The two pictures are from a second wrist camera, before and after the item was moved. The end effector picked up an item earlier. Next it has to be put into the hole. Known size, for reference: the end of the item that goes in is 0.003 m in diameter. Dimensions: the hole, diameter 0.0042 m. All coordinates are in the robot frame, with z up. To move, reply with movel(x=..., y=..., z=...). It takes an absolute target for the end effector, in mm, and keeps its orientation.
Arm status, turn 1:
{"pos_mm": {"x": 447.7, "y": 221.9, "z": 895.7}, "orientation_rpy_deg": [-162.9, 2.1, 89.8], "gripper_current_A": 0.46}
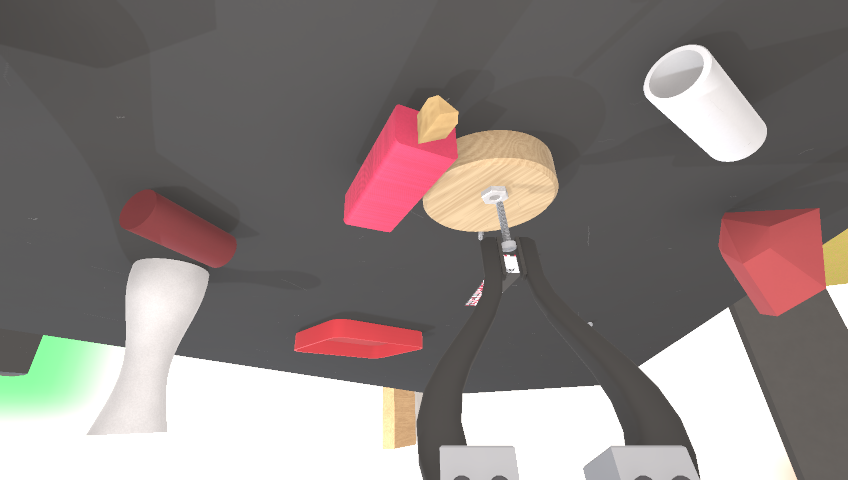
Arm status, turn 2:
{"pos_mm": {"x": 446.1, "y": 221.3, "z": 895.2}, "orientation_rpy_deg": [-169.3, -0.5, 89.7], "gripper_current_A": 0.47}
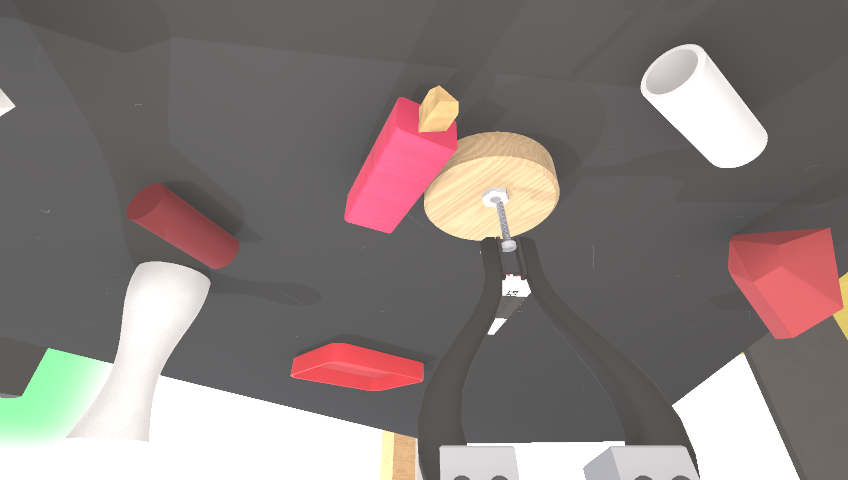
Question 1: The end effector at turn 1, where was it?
{"x": 447.7, "y": 221.9, "z": 895.7}
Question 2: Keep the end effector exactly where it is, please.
movel(x=446.1, y=221.3, z=895.2)
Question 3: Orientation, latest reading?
[-169.3, -0.5, 89.7]
